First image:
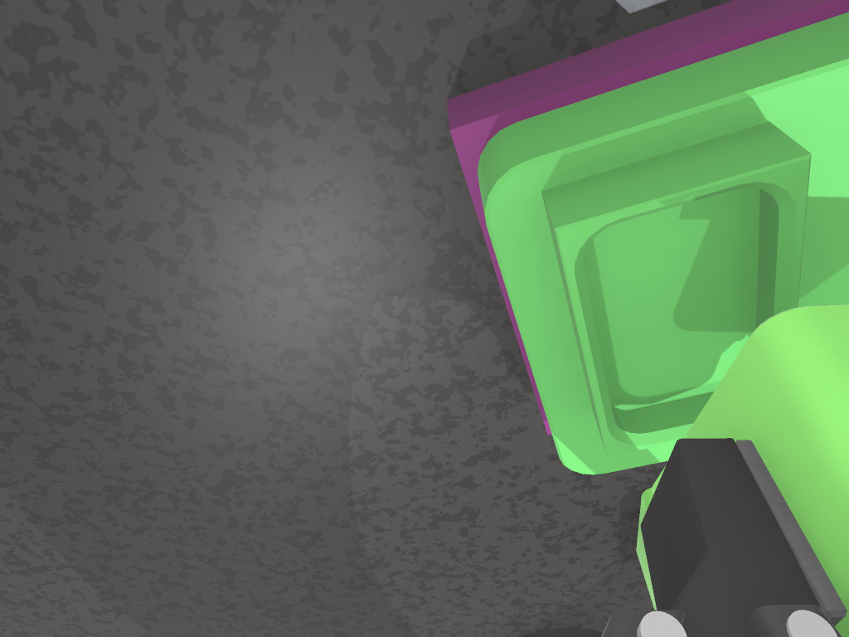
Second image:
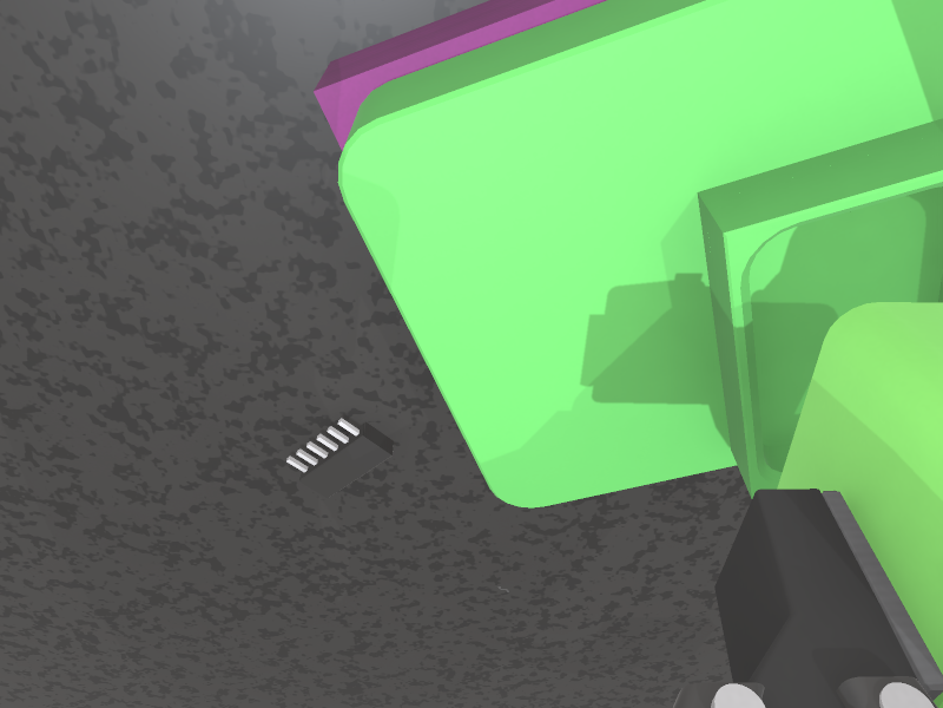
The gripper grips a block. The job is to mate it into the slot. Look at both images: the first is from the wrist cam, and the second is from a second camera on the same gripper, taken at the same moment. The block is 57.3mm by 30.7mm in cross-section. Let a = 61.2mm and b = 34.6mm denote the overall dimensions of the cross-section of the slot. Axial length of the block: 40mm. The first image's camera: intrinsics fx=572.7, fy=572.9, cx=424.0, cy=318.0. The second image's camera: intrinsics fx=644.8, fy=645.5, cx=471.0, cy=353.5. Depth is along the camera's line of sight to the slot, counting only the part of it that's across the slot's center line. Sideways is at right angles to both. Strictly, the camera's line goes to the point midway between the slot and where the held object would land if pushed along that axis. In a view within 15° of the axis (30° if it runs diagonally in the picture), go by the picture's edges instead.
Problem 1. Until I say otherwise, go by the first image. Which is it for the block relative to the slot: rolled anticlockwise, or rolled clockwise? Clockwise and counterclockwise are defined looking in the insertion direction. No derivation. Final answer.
clockwise
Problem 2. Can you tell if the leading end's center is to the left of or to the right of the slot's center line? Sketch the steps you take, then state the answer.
Leading end at [780, 416], slot at [688, 338]
Gap along the axis ≈ 23.1 mm
Pushed straight in, it lands at [724, 329]
Its miss has a component of 36.2 px to the right
Scale that way ≈ 5.34 px/mm
Offset = 36.2 / 5.34 = 6.8 mm
Answer: right
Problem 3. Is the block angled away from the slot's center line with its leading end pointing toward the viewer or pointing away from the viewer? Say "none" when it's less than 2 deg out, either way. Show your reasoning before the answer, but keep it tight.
Leading end at [780, 416]
20 mm back along its center line: [843, 533]
If it were straight, that would be at [848, 523]
The difference has a component of 10.0 px away from the viewer
At about 3.36 px/mm, that's 10.0 / 3.36 = 3.0 mm
Its back end leans asin(3.0 / 20) = 9° that way, so its leading end points toward the viewer
Answer: toward
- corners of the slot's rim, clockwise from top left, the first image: [579, 240], [787, 181], [772, 414], [620, 445]
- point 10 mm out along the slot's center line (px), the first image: [707, 372]
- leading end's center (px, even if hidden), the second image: [883, 470]
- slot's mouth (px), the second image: [861, 361]
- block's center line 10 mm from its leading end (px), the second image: [919, 517]
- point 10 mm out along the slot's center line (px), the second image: [890, 400]
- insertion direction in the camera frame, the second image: [-0.01, -0.63, 0.77]
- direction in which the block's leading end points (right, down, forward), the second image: [0.04, -0.51, 0.86]
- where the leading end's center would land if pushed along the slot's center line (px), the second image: [819, 371]
